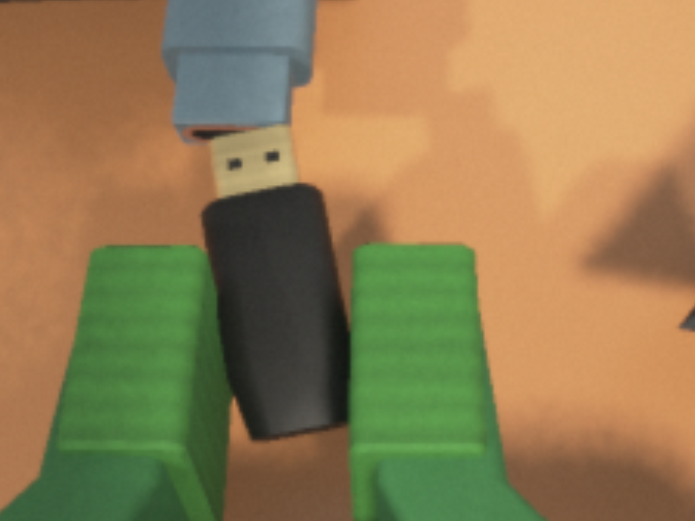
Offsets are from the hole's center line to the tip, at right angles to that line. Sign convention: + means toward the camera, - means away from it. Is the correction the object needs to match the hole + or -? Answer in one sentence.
The correction is -.
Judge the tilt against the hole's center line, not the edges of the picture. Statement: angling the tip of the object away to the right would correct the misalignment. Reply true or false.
true
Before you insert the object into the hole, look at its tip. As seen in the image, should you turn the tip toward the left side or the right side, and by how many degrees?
The right side, 13.0 degrees
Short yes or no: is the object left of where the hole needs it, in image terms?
No
